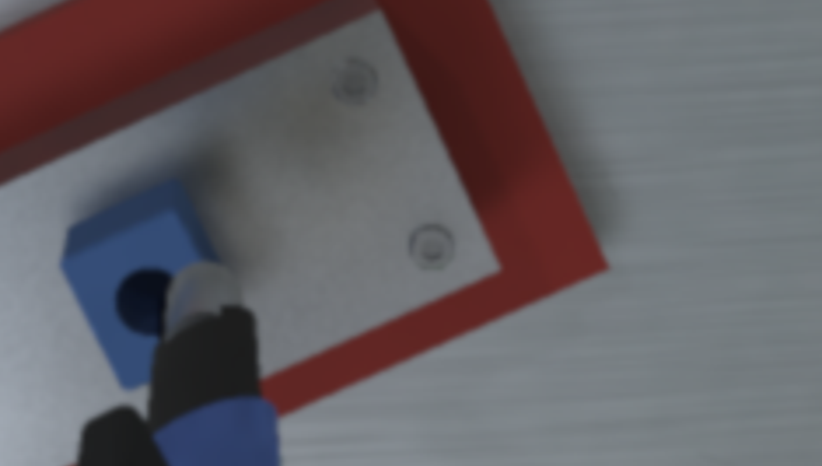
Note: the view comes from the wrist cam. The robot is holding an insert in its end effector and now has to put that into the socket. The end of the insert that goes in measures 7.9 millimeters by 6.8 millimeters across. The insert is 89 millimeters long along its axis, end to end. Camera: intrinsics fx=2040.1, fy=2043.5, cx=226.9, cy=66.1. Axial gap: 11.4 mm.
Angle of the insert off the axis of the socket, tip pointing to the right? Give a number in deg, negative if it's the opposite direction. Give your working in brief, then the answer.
Tip at (205, 296)
30 mm back along its center line: (203, 405)
If it were straight, that would be at (206, 412)
The difference has a component of 4.1 px to the left
At about 12.9 px/mm, that's 4.1 / 12.9 = 0.3 mm
Its back end leans asin(0.3 / 30) = 1° that way, so its tip points to the right
So: 1

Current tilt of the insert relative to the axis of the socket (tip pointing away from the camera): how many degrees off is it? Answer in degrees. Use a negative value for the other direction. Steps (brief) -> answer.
Tip at (205, 296)
30 mm back along its center line: (203, 405)
If it were straight, that would be at (206, 412)
The difference has a component of 7.5 px nearer to the camera
At about 12.28 px/mm, that's 7.5 / 12.28 = 0.6 mm
Its back end leans asin(0.6 / 30) = 1° that way, so its tip points further from the camera
So: 1

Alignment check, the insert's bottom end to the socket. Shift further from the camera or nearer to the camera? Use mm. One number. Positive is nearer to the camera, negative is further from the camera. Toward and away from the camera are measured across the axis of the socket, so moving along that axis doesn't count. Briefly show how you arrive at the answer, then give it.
Tip at (205, 296), socket at (150, 301)
Gap along the axis ≈ 11.4 mm
Pushed straight in, it lands at (204, 261)
Its miss has a component of 41.9 px nearer to the camera
Scale that way ≈ 9.87 px/mm
Offset = 41.9 / 9.87 = 4.2 mm
So: -4.2

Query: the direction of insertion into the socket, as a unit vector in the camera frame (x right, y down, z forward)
[-0.02, -0.19, 0.98]

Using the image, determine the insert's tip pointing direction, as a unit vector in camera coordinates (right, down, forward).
[-0.01, -0.17, 0.99]

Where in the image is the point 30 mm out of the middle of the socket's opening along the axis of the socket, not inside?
(142, 410)

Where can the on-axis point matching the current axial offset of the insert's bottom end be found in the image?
(147, 339)
